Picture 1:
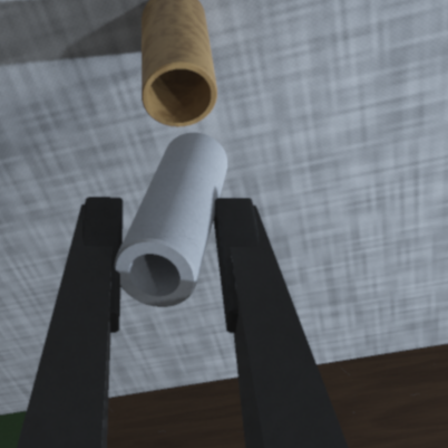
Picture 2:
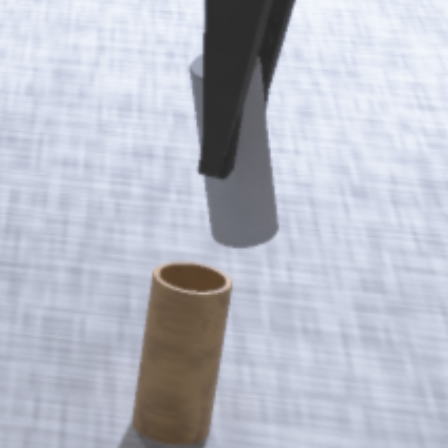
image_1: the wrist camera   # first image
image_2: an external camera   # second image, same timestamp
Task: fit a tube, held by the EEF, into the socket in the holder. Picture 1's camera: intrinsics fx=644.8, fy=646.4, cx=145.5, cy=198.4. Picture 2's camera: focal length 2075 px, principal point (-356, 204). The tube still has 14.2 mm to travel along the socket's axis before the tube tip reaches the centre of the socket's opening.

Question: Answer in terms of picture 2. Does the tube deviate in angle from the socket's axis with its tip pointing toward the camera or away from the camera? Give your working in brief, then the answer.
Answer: Tip at (244, 229)
10 mm back along its center line: (240, 196)
If it were straight, that would be at (250, 192)
The difference has a component of 3.0 px toward the camera
At about 1.52 px/mm, that's 3.0 / 1.52 = 2.0 mm
Its rear end leans asin(2.0 / 10) = 12° that way, so its tip points away from the camera
So: Away

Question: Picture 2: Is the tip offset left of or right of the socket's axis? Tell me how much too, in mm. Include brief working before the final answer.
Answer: Tip at (244, 229), socket at (192, 277)
Gap along the axis ≈ 14.2 mm
Pushed straight in, it lands at (236, 281)
Its miss has a component of 44.1 px right
Scale that way ≈ 4.14 px/mm
Offset = 44.1 / 4.14 = 10.7 mm
So: Right, 10.7 mm

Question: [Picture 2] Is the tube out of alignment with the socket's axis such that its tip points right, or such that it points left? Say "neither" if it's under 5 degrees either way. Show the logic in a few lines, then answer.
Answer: Tip at (244, 229)
10 mm back along its center line: (240, 196)
If it were straight, that would be at (250, 192)
The difference has a component of 9.4 px left
At about 4.23 px/mm, that's 9.4 / 4.23 = 2.2 mm
Its rear end leans asin(2.2 / 10) = 13° that way, so its tip points right
So: Right

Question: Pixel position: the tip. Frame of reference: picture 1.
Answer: (195, 161)

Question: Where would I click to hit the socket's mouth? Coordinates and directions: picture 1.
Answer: (179, 96)

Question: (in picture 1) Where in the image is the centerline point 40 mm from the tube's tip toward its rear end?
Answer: (162, 252)

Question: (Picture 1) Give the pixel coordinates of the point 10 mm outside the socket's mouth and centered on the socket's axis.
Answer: (181, 118)

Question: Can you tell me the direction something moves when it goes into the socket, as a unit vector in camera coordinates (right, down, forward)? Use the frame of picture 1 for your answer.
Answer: [0.00, -0.67, 0.75]

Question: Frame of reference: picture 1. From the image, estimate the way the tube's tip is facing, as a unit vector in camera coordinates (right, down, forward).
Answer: [0.23, -0.50, 0.83]

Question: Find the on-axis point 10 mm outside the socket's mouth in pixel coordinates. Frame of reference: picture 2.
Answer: (198, 241)

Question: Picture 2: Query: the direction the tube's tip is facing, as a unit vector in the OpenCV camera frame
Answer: [0.24, 0.83, 0.50]

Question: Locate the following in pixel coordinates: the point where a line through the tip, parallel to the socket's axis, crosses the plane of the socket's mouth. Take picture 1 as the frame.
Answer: (192, 128)

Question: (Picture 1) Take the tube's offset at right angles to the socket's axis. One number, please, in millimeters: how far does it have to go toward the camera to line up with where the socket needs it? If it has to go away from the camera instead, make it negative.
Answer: +10.5 mm

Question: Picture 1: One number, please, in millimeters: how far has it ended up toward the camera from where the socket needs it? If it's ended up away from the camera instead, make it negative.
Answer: -10.5 mm

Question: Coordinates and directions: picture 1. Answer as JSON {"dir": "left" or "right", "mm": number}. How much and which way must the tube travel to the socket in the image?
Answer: {"dir": "left", "mm": 2.6}

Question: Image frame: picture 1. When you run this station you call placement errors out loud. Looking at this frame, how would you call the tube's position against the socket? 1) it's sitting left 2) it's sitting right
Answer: 2
